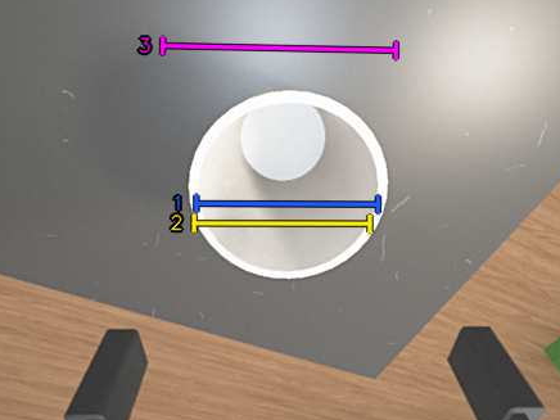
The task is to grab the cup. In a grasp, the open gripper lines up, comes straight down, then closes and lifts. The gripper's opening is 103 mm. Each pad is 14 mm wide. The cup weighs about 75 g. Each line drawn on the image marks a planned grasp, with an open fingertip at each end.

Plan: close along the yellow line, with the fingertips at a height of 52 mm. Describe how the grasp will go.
It slips out as the fingers close.
